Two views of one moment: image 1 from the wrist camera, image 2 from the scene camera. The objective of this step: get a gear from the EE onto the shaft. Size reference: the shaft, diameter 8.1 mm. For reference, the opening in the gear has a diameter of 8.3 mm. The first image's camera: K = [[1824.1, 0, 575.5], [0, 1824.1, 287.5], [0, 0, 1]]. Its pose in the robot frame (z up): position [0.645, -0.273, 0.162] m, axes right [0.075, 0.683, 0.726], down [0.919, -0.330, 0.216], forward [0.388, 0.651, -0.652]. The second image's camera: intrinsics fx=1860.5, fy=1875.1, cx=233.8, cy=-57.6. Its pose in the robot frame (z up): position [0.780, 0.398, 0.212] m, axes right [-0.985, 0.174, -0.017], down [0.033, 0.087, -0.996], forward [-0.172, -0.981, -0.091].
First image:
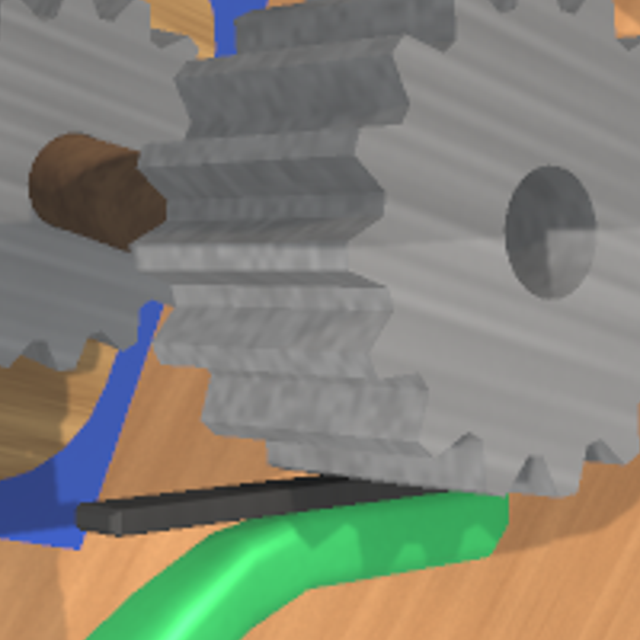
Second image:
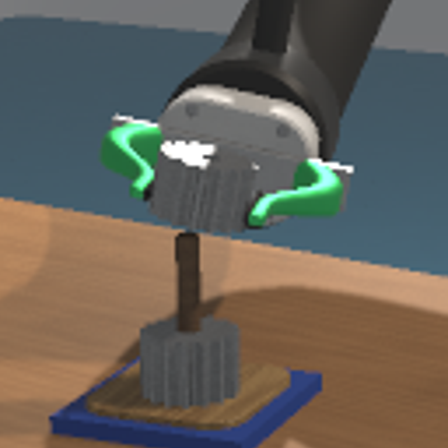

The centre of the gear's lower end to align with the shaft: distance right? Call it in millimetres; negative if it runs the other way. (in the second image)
-3.2
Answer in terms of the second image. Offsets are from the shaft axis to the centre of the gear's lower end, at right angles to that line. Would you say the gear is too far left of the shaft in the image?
No
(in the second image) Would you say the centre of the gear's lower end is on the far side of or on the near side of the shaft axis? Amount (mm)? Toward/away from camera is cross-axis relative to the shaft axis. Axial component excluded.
2.1 mm to the far side
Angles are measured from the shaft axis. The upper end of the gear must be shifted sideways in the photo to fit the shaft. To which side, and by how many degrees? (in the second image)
Left, 12°
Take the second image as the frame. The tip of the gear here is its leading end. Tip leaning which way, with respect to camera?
Away from the camera.
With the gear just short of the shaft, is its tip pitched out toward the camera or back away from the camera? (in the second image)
Back away from the camera
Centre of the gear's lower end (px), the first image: [332, 235]
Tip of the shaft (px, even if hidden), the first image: [312, 260]
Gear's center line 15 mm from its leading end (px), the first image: [484, 233]
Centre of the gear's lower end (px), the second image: [196, 217]
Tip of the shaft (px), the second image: [187, 234]
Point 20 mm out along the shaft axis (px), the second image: [186, 174]
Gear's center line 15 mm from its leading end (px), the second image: [205, 173]
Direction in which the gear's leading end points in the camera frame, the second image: [-0.19, 0.98, 0.11]
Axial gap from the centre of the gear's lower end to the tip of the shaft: 4.9 mm
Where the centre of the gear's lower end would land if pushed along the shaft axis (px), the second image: [197, 232]
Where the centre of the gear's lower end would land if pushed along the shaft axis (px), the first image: [288, 222]
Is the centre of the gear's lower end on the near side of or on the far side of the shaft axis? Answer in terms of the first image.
Near side
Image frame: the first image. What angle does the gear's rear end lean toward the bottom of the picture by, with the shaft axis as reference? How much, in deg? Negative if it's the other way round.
-11
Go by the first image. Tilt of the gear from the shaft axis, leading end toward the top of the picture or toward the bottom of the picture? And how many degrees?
11° down
